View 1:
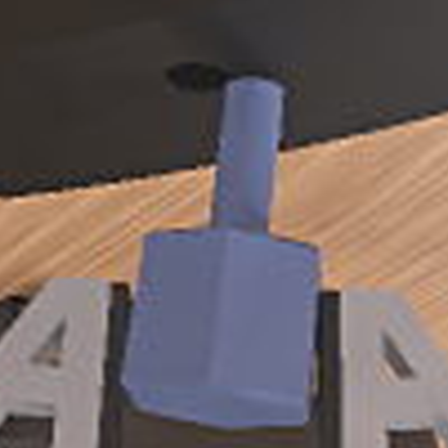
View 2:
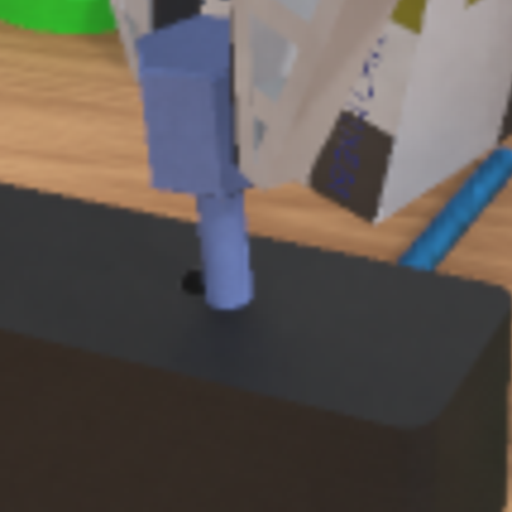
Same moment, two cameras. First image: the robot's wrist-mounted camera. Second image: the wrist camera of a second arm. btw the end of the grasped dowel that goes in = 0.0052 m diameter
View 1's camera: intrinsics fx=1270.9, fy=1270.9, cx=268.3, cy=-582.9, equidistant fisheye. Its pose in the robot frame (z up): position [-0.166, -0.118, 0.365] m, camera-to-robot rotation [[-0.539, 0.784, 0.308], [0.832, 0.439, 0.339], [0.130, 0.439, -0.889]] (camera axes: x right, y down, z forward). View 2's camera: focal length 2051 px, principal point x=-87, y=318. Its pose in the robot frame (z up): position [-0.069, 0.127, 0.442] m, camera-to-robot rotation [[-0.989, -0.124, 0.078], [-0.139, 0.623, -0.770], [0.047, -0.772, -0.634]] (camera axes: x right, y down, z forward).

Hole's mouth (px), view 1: x=196, y=79
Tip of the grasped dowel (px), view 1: x=255, y=86
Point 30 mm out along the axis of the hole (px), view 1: x=168, y=388
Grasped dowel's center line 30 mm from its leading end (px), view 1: x=218, y=396
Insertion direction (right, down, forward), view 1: [0.04, -0.54, 0.84]
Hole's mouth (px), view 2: x=206, y=280
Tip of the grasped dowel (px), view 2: x=229, y=300
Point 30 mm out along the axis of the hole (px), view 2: x=192, y=41
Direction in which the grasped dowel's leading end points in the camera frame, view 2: [0.16, 0.85, 0.50]
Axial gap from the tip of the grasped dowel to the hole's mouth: 0.3 mm
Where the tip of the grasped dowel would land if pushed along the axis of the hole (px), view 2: x=229, y=301
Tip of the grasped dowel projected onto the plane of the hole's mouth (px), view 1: x=255, y=84
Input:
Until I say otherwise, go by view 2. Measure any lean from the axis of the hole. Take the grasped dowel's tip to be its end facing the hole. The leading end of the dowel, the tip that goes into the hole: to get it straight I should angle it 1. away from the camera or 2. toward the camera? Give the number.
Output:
1
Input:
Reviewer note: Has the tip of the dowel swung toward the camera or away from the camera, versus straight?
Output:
The tip has swung 2° toward the camera.
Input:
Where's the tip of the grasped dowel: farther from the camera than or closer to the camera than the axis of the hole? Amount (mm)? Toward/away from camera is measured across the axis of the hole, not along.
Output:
Closer, 4.8 mm
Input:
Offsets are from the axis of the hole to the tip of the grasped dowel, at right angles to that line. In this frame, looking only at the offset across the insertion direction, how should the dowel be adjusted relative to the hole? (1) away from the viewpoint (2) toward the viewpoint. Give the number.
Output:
1
